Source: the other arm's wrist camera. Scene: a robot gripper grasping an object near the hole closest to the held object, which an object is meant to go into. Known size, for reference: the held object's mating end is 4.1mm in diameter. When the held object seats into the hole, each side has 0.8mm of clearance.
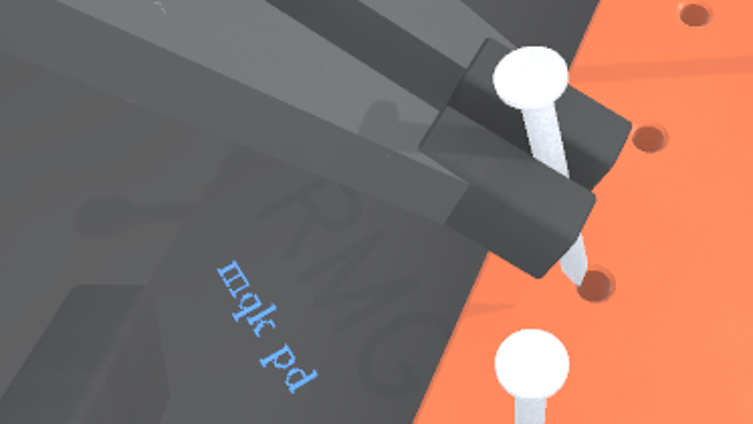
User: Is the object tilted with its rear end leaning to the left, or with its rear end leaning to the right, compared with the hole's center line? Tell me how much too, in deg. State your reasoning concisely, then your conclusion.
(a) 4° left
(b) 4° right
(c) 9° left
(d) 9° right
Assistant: Leading end at [578, 284]
50 mm back along its center line: [533, 88]
If it were straight, that would be at [599, 89]
The difference has a component of 66.4 px to the left
At about 8.19 px/mm, that's 66.4 / 8.19 = 8.1 mm
Its rear end leans asin(8.1 / 50) = 9° that way, so its leading end points to the right
Answer: c
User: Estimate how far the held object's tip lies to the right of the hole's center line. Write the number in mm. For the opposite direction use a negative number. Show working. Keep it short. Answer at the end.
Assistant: Leading end at [578, 284], hole at [593, 283]
Gap along the axis ≈ 4.9 mm
Pushed straight in, it lands at [577, 298]
Its miss has a component of 14.7 px to the left
Scale that way ≈ 6.21 px/mm
Offset = 14.7 / 6.21 = 2.4 mm
Answer: -2.4
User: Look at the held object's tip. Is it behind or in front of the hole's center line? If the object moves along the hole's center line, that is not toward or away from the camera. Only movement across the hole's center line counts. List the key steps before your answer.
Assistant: Leading end at [578, 284], hole at [593, 283]
Gap along the axis ≈ 4.9 mm
Pushed straight in, it lands at [577, 298]
Its miss has a component of 17.2 px toward the viewer
Scale that way ≈ 5.53 px/mm
Offset = 17.2 / 5.53 = 3.1 mm
Answer: In front
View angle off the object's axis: 29°
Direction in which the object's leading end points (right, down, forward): [0.15, 0.59, 0.79]
